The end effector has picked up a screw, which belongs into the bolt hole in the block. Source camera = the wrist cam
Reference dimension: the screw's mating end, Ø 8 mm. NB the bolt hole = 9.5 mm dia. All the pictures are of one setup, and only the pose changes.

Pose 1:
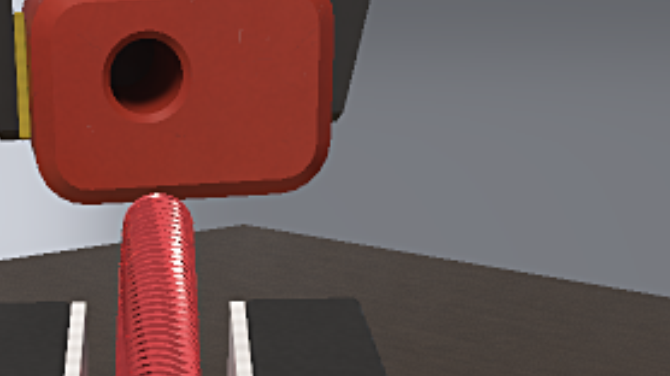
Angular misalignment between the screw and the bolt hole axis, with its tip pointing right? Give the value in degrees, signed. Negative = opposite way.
6.7
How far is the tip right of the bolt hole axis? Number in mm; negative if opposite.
-2.2
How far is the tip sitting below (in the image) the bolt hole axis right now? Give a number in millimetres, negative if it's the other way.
12.3

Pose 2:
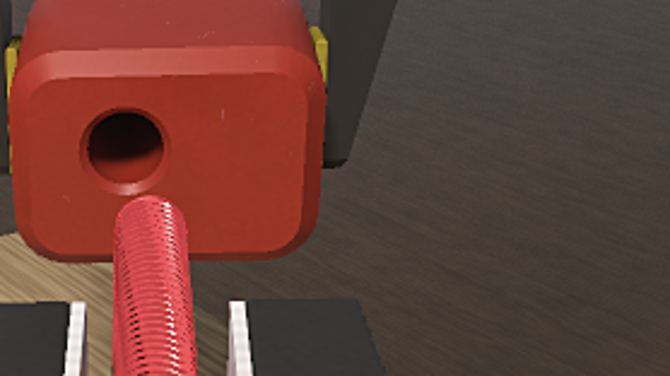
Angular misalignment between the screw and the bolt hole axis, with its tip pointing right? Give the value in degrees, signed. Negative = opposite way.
-1.0
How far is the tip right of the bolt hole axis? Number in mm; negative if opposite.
3.1
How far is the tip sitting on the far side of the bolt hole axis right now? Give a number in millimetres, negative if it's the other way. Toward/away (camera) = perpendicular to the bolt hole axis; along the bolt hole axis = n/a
-0.1

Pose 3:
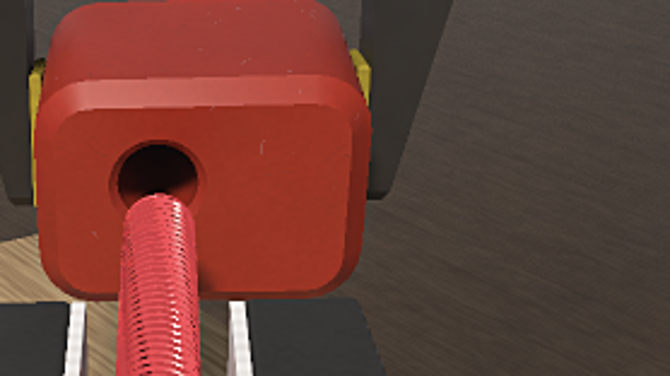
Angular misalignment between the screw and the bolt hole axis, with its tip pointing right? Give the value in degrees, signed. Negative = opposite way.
0.2
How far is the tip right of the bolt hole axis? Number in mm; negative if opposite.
0.1
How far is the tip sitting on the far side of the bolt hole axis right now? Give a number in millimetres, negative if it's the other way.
0.1

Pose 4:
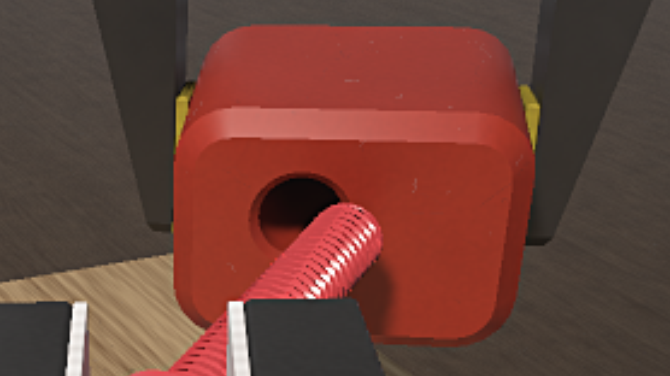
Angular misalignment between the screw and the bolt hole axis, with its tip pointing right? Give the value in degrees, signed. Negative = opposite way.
19.4
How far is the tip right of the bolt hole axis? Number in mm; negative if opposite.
5.3
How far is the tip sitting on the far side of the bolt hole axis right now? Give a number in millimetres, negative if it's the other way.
-1.0

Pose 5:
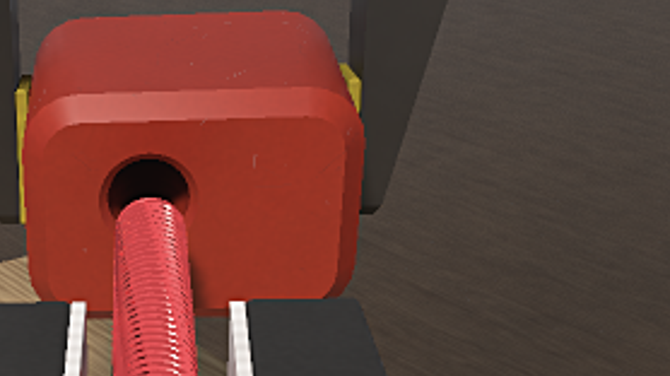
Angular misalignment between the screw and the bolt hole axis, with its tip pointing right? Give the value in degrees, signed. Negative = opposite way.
0.2
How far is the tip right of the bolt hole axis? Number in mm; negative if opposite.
0.0
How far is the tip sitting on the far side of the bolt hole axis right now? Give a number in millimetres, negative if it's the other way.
0.4
